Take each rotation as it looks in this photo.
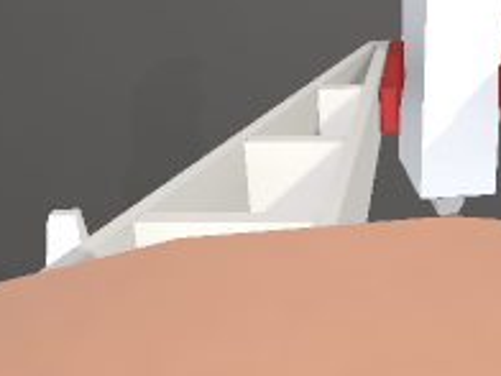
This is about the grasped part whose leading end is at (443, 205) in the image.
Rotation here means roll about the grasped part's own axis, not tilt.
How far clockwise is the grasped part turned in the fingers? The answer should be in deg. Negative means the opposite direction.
-14
